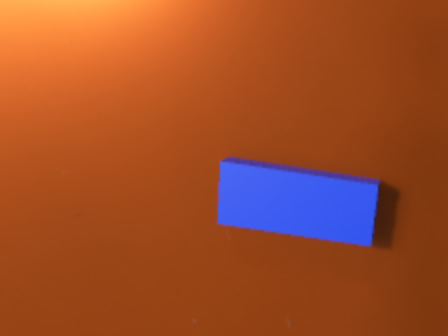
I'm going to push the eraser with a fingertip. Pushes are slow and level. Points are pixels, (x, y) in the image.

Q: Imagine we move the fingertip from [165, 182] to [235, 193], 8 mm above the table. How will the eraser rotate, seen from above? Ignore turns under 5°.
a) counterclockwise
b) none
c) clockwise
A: b
